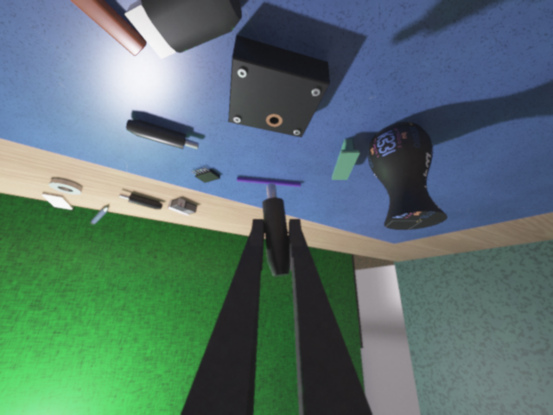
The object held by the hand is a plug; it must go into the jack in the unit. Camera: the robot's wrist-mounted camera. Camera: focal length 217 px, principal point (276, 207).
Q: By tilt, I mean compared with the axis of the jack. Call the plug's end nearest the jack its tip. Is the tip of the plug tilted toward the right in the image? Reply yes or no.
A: no
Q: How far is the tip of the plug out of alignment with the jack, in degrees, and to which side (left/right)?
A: 8 degrees, left
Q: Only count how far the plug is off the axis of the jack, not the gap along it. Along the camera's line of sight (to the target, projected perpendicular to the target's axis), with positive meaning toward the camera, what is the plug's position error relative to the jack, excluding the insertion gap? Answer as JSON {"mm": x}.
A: {"mm": -7.2}
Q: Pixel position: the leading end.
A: (271, 184)
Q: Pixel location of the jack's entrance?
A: (274, 120)
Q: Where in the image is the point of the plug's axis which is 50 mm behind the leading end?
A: (280, 274)
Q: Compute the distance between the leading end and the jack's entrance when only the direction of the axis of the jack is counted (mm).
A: 41.7 mm
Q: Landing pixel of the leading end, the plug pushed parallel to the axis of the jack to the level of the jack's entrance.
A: (274, 129)
